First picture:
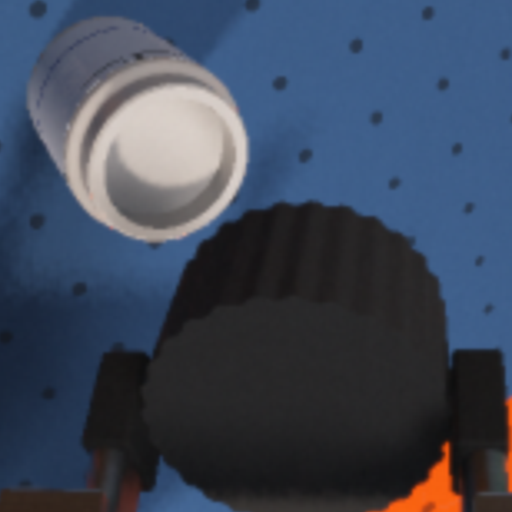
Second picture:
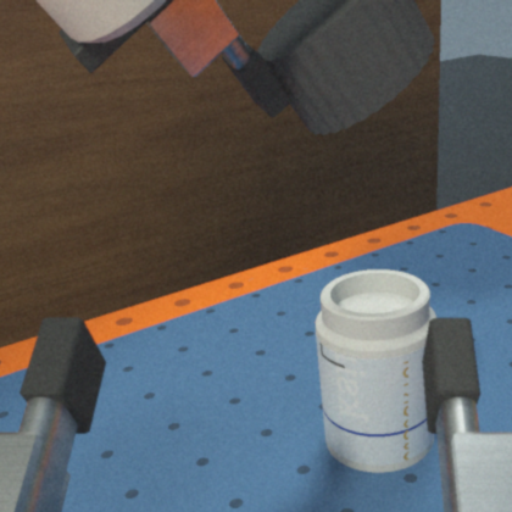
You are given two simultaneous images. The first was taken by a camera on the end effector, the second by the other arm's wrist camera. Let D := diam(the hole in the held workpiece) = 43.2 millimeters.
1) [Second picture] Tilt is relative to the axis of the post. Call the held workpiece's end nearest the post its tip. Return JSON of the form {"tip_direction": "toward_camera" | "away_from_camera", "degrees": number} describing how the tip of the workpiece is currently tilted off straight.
{"tip_direction": "away_from_camera", "degrees": 13}

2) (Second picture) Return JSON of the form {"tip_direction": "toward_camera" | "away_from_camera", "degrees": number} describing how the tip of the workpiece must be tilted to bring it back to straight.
{"tip_direction": "toward_camera", "degrees": 13}

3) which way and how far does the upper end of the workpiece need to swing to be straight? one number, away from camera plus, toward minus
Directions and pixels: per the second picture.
+13°

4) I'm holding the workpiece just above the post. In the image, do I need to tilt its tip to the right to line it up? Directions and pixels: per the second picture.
No

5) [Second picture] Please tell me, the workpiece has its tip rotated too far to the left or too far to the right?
Too far to the right.

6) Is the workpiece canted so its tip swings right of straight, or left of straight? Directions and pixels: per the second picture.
Right
